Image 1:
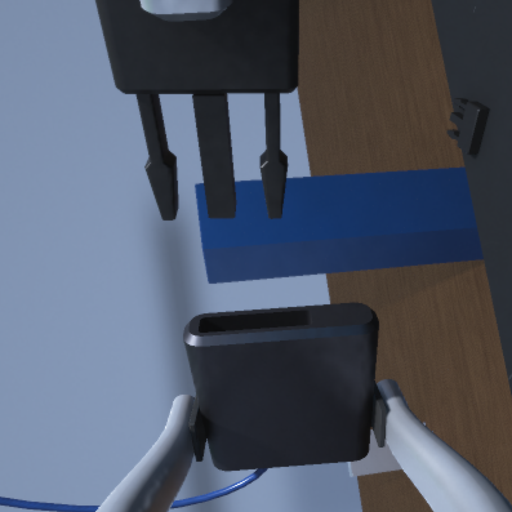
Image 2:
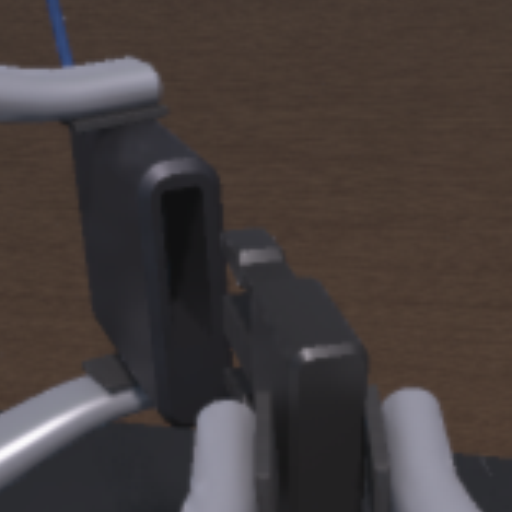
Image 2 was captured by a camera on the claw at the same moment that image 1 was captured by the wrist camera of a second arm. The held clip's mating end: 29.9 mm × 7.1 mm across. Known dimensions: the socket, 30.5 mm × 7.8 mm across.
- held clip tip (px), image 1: (223, 211)
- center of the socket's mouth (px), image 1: (255, 321)
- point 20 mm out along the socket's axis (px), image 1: (247, 251)
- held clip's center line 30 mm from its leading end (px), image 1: (206, 56)
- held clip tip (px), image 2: (244, 308)
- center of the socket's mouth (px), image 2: (187, 269)
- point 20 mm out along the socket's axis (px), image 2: (225, 310)
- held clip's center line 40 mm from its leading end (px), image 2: (315, 440)
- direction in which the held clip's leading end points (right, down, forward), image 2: [-0.30, -0.48, 0.83]
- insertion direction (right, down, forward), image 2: [-0.42, -0.41, 0.81]
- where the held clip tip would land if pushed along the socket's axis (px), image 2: (184, 245)
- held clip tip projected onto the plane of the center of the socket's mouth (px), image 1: (238, 322)
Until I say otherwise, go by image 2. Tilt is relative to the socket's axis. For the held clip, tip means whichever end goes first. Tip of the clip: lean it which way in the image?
Left
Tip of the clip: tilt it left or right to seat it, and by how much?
Left by 7°
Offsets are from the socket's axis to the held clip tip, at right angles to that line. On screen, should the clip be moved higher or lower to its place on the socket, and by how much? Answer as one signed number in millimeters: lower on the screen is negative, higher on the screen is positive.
-4.5 mm
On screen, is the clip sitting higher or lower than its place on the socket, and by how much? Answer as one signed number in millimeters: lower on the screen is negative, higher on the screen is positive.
+4.5 mm
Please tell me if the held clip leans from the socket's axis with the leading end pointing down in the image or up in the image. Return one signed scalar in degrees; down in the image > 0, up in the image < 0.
-3
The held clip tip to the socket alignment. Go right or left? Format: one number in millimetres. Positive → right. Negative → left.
0.2
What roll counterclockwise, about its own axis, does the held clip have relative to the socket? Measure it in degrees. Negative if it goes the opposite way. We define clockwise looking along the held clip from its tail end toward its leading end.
-1
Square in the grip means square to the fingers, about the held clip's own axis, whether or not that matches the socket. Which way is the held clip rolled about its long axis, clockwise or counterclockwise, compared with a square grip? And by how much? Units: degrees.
clockwise, 4 degrees
